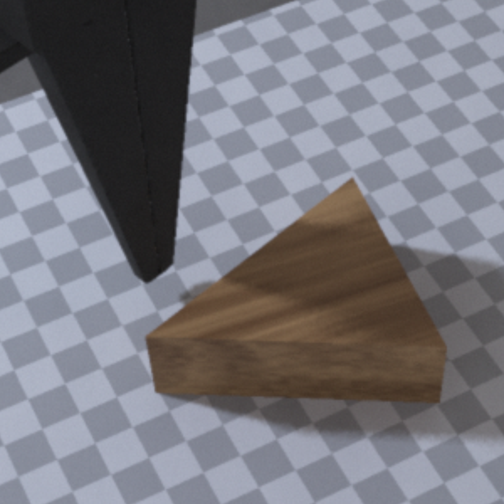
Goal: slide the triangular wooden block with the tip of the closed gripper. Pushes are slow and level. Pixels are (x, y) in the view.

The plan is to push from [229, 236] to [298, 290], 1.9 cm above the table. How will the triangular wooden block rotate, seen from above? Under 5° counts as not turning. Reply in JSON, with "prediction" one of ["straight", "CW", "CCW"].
{"prediction": "straight"}
